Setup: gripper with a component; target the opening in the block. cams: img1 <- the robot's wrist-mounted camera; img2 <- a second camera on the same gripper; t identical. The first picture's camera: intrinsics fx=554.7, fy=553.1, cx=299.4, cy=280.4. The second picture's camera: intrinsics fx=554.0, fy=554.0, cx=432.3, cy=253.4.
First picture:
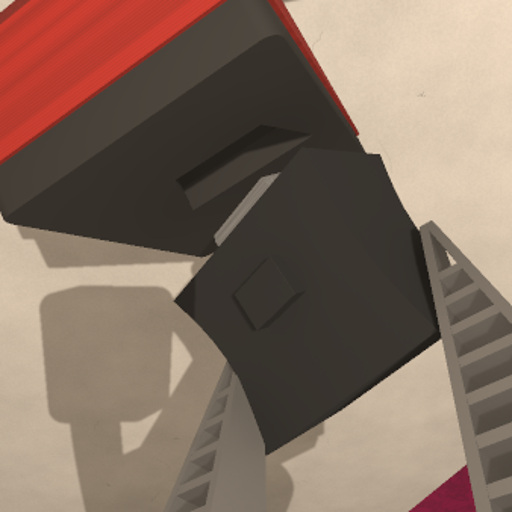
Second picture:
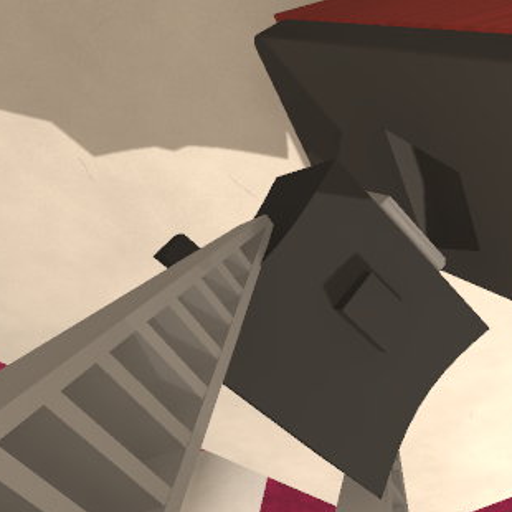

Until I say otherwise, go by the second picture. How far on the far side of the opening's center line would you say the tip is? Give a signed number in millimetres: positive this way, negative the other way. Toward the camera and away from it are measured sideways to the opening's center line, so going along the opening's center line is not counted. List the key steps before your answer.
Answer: The second picture: tip at (399, 229), opening at (437, 203)
The first picture: tip at (259, 206), opening at (235, 164)
Let g be the gap along the axis, d the offset away from the second picture's camera, and s the offset downward in the second picture
s ≈ -1.6 mm
In the second picture it looks 11.3 mm out along the axis: 0.86 g + 0.51 d = 11.3
In the first picture it looks 0.6 mm across the axis (right is positive): 0.84 d + 0.55 s = 0.6
Solving: g = 12.1 mm, d = 1.8 mm
Final answer: 1.8

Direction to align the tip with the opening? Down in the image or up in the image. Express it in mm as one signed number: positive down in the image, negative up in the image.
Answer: 1.6

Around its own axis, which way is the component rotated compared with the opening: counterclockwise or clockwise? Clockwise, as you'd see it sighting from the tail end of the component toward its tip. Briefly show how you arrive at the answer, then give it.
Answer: Across its tip, its midline runs from (357, 183) to (437, 271)
Matched to the opening, that would run from (373, 184) to (421, 268)
So it's rolled about 22° counterclockwise
Final answer: Counterclockwise

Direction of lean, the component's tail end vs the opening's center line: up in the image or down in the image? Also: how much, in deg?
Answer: 9° down

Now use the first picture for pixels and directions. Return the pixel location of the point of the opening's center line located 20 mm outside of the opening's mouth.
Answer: (270, 232)

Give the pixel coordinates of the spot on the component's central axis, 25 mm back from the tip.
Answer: (314, 285)

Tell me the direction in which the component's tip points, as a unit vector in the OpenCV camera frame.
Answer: [-0.54, -0.80, 0.26]

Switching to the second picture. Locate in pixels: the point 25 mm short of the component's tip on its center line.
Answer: (337, 308)

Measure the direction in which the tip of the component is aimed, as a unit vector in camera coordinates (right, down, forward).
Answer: [0.54, -0.74, 0.39]

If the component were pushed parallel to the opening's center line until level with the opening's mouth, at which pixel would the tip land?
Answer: (430, 201)

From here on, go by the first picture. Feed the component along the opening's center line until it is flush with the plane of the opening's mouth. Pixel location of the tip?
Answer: (239, 166)
